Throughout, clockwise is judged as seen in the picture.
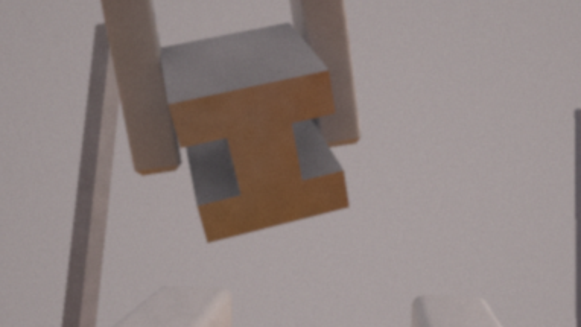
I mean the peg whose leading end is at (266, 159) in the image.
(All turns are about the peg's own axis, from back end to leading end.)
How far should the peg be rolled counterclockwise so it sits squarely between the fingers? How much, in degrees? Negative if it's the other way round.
-4.8
